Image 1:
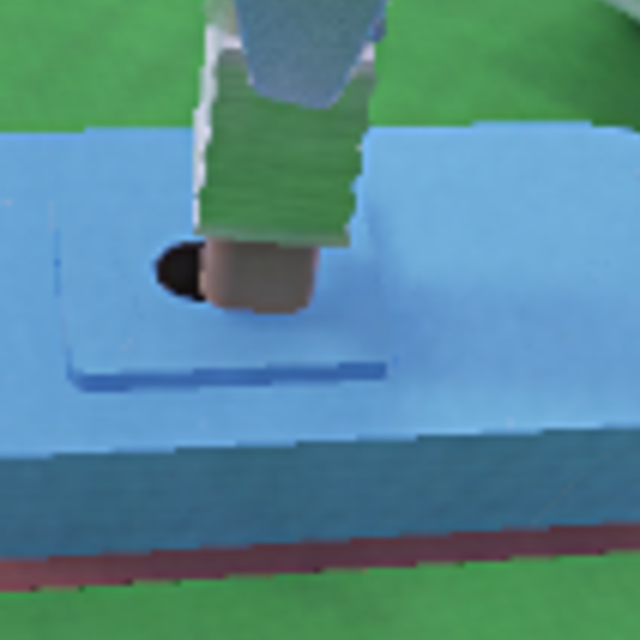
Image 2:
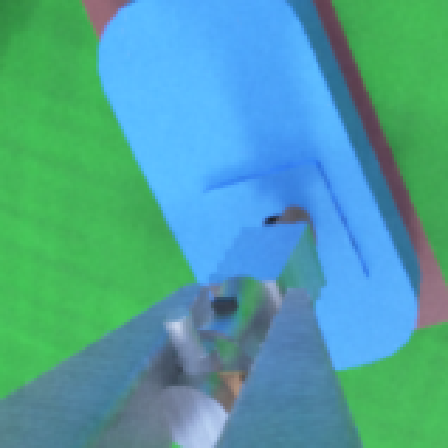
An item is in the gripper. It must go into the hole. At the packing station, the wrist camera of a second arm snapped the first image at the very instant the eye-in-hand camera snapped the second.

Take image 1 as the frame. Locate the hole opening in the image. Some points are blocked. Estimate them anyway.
(221, 269)

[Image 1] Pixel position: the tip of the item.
(256, 293)

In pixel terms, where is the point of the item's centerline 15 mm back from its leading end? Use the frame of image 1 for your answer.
(280, 119)

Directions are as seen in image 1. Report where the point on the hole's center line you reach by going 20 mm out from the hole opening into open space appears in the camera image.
(246, 57)

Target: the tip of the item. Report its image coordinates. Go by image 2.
(300, 228)

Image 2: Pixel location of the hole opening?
(285, 240)

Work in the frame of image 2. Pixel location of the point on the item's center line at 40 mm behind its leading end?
(210, 389)

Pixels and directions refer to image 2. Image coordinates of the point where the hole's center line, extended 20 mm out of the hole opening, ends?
(261, 313)

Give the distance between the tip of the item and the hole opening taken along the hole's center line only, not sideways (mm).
1.0 mm

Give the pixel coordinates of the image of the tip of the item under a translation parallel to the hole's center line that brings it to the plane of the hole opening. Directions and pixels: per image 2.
(301, 224)

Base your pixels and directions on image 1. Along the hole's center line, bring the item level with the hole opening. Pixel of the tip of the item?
(255, 303)

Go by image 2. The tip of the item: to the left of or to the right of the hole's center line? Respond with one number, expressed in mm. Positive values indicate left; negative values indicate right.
-1.6

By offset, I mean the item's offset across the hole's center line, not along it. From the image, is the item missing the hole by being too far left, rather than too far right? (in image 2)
No

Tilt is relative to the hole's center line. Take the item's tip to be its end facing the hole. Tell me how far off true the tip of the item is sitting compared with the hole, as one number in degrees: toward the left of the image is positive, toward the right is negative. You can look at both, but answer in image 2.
-7°

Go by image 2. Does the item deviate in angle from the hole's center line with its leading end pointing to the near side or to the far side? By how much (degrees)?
near side, 3°

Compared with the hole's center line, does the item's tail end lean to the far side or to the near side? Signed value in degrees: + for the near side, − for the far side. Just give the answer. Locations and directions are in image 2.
-3

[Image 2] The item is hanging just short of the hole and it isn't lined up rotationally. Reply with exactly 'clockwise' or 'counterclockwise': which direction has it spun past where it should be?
clockwise

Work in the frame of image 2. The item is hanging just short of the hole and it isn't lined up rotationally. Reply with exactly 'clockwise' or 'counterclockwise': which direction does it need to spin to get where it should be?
counterclockwise

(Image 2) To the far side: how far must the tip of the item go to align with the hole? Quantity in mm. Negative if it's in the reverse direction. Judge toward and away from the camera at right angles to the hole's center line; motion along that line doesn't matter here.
3.8

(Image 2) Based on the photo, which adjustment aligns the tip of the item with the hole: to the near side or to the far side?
far side

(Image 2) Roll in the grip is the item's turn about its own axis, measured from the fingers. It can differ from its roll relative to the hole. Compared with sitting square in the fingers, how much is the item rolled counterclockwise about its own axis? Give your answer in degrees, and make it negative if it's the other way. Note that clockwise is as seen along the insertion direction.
11

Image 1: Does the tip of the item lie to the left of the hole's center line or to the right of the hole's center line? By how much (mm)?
right, 2.7 mm

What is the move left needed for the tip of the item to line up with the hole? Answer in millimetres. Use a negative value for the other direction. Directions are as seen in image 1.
2.7
